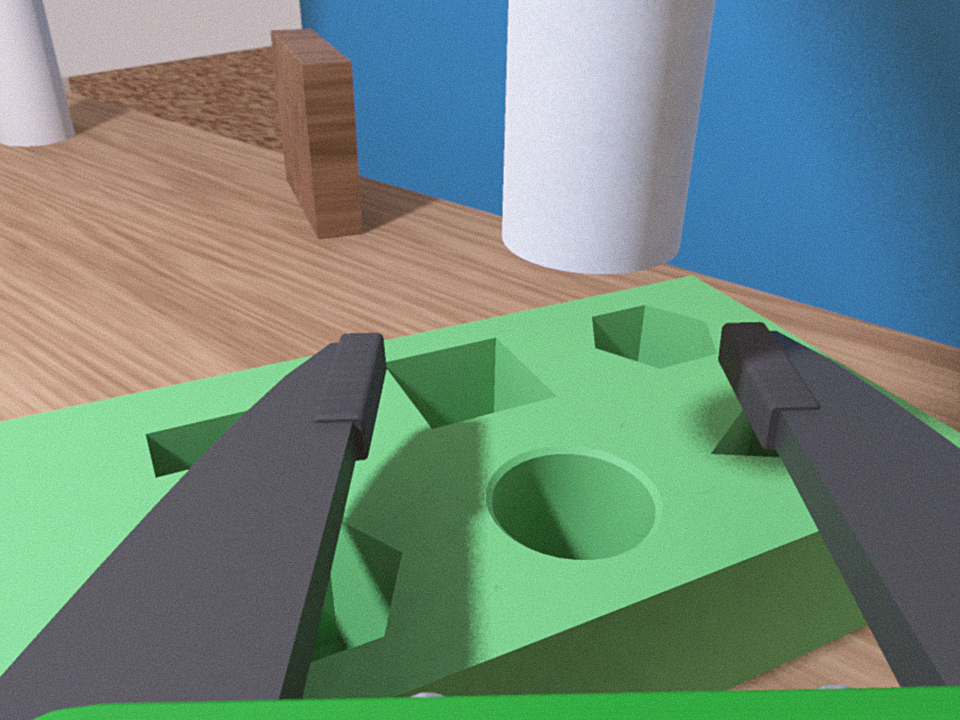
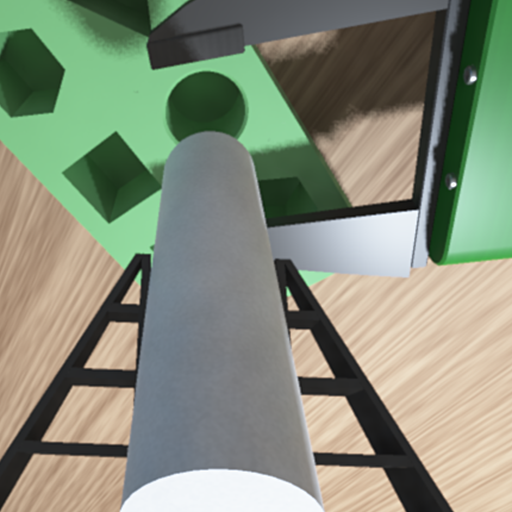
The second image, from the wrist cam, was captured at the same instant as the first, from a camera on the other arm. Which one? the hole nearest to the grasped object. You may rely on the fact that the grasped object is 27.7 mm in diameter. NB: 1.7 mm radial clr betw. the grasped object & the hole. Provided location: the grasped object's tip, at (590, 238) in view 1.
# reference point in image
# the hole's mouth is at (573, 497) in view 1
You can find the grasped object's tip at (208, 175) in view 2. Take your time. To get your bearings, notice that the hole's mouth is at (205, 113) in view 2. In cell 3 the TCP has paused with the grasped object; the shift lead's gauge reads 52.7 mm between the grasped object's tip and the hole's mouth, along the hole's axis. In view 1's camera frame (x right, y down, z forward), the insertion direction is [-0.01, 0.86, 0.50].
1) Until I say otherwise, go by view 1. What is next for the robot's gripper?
It's lined up and straight, so slide it straight in.

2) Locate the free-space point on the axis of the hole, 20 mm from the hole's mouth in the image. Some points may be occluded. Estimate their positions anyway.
(581, 410)

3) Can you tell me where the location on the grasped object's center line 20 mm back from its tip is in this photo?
(601, 108)

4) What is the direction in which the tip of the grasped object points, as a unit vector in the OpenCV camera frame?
[-0.01, 0.86, 0.50]

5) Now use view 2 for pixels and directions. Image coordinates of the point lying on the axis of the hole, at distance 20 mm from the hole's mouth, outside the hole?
(205, 132)

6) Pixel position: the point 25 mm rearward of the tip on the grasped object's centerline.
(210, 216)

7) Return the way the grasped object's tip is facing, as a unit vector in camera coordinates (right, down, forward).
[0.06, -0.61, 0.79]

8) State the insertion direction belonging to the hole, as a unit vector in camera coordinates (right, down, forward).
[0.06, -0.61, 0.79]

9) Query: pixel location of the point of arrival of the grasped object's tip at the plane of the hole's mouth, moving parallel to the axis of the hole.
(206, 116)

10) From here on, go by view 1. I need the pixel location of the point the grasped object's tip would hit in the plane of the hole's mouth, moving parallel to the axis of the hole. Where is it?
(567, 499)
